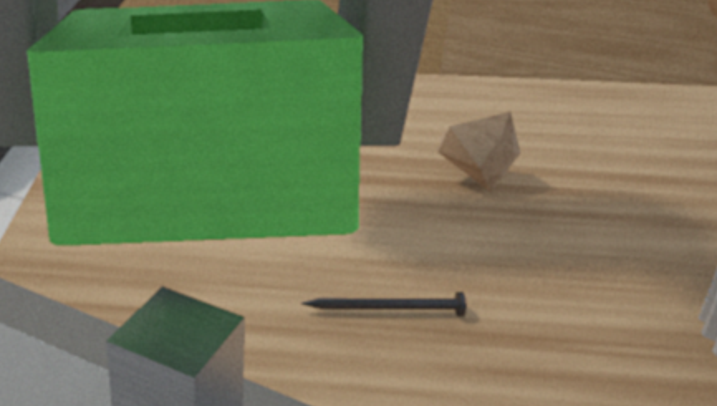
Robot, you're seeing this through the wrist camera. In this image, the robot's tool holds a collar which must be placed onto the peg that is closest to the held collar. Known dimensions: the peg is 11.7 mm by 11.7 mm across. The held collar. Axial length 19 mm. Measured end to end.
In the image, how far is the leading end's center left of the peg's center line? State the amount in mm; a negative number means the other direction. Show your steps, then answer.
Leading end at (203, 189), peg at (176, 328)
Gap along the axis ≈ 15.4 mm
Pushed straight on, it lands at (203, 297)
Its miss has a component of 27.3 px right
Scale that way ≈ 8.41 px/mm
Offset = 27.3 / 8.41 = 3.2 mm
So: -3.2
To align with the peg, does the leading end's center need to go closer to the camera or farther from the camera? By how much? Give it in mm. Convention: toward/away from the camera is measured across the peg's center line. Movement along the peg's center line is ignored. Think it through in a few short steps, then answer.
Leading end at (203, 189), peg at (176, 328)
Gap along the axis ≈ 15.4 mm
Pushed straight on, it lands at (203, 297)
Its miss has a component of 30.7 px farther from the camera
Scale that way ≈ 5.47 px/mm
Offset = 30.7 / 5.47 = 5.6 mm
So: 5.6 mm closer
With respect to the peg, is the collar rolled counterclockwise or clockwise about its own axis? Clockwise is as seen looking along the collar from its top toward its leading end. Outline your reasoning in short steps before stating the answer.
Across its leading end, its midline runs from (70, 194) to (336, 183)
Matched to the peg, that would run from (97, 172) to (328, 208)
So it's rolled about 31° counterclockwise
So: Counterclockwise
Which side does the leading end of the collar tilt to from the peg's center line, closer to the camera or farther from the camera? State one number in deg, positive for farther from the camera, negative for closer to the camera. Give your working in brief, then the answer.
Leading end at (203, 189)
10 mm back along its center line: (199, 102)
If it were straight, that would be at (203, 108)
The difference has a component of 8.3 px farther from the camera
At about 4.04 px/mm, that's 8.3 / 4.04 = 2.1 mm
Its top leans asin(2.1 / 10) = 12° that way, so its leading end points closer to the camera
So: -12
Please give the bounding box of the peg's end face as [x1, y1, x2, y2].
[105, 285, 245, 378]
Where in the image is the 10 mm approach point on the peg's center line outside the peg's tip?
(175, 258)
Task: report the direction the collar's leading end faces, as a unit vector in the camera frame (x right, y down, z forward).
[0.05, 0.95, 0.32]
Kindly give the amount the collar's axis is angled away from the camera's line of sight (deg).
71
